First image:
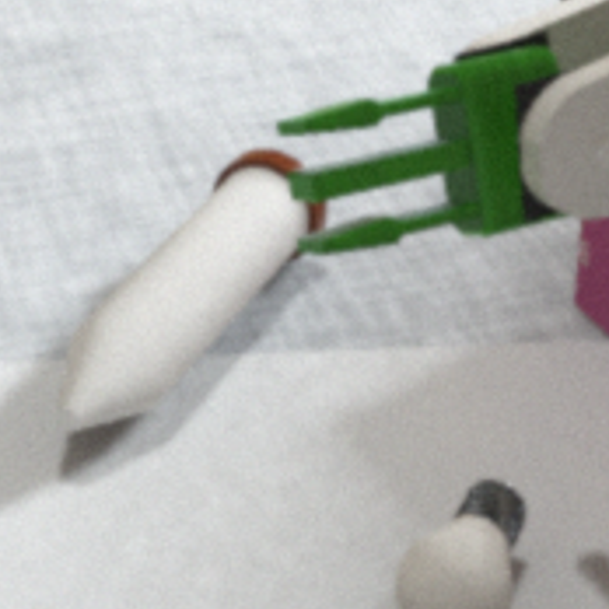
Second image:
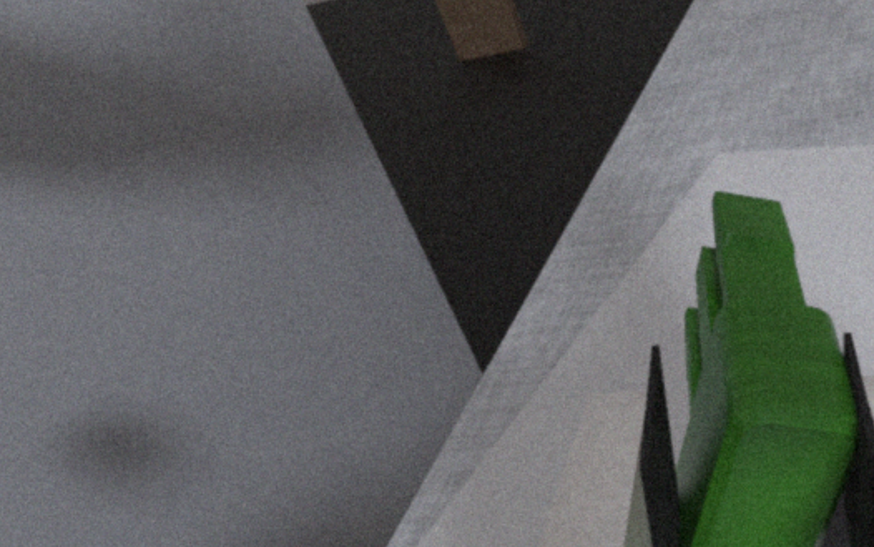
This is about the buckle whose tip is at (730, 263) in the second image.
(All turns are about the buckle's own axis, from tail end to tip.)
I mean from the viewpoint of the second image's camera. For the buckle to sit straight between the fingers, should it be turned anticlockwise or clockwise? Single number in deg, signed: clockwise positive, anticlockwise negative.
-17
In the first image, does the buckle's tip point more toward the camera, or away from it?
toward
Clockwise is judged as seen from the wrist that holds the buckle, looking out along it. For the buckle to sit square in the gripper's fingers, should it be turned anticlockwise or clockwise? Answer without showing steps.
anticlockwise
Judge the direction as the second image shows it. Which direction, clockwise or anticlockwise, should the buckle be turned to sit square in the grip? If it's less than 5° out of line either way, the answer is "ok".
anticlockwise
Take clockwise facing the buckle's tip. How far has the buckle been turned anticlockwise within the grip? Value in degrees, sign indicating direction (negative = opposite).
17
